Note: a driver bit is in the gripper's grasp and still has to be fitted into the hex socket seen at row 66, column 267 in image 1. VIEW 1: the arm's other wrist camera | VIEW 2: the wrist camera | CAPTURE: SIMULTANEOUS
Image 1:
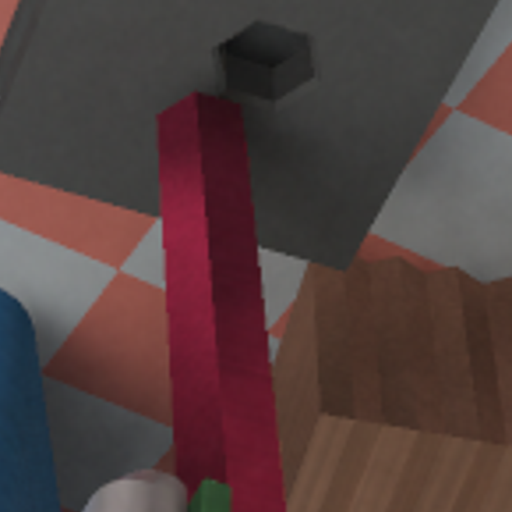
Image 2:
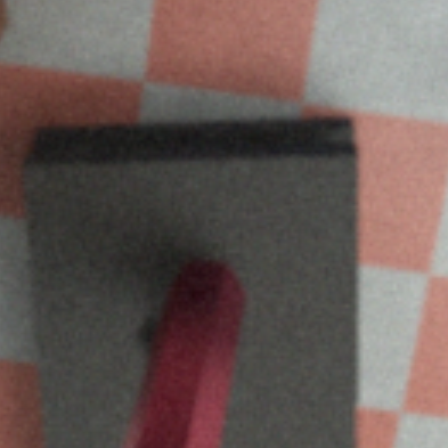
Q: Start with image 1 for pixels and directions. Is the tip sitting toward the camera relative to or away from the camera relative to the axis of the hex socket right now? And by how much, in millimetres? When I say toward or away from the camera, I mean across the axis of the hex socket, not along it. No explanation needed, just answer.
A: away, 4 mm
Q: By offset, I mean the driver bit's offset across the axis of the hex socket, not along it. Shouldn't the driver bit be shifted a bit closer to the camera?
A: Yes
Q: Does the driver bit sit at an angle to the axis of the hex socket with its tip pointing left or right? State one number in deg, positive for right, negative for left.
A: -4
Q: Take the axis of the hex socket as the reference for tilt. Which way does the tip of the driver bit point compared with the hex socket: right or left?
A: Left
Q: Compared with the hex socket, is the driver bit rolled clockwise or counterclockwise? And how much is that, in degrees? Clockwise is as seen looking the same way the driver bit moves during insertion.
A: clockwise, 3°
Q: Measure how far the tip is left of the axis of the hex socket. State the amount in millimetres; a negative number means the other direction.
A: +5
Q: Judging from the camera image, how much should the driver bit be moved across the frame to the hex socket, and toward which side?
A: 5 mm toward the right
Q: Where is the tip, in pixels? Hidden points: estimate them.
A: [201, 124]
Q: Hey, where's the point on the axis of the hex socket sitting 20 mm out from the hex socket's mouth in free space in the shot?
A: [273, 256]
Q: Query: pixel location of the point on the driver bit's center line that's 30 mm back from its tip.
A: [227, 442]
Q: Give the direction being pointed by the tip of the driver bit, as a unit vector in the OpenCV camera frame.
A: [-0.03, -0.53, 0.85]
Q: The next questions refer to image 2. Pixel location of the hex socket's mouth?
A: [176, 337]
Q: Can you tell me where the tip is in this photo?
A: [207, 290]
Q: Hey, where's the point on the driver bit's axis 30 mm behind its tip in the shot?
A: [174, 430]
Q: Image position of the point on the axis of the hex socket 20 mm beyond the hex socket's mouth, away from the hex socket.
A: [167, 424]
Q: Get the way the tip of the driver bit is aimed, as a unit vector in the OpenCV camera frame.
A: [0.11, -0.48, 0.87]
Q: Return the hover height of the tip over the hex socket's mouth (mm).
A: 2 mm
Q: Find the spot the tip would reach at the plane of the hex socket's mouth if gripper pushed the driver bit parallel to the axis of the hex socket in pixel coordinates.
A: [208, 283]
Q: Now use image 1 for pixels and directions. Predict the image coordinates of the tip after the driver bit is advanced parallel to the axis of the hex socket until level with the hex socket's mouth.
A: [201, 107]
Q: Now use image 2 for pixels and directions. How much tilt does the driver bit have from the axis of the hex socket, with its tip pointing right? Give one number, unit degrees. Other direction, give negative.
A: +3
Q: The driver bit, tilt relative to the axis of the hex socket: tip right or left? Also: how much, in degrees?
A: right, 3°
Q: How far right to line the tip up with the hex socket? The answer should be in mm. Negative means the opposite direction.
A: -3
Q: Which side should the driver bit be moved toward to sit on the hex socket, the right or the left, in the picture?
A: left
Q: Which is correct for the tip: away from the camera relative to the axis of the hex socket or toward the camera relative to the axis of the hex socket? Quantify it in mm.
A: toward, 6 mm
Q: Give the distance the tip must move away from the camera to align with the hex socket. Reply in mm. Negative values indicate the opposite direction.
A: +6
